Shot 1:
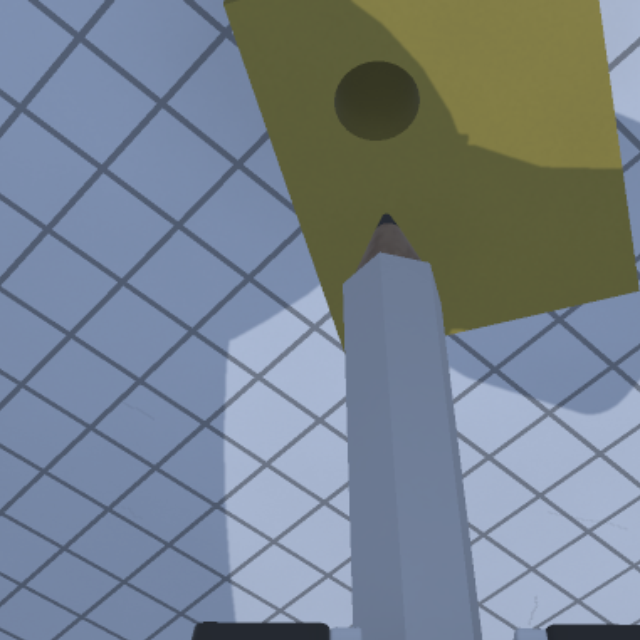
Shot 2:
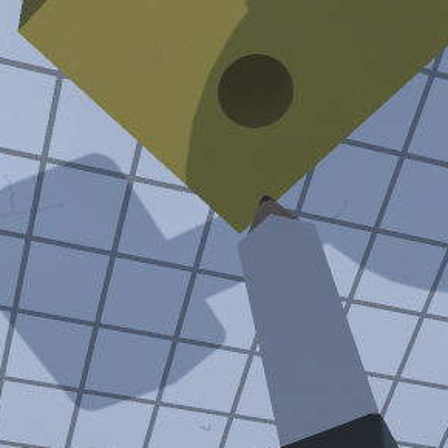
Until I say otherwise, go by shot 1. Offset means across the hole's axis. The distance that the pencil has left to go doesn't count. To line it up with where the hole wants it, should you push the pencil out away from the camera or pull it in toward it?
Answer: Push out
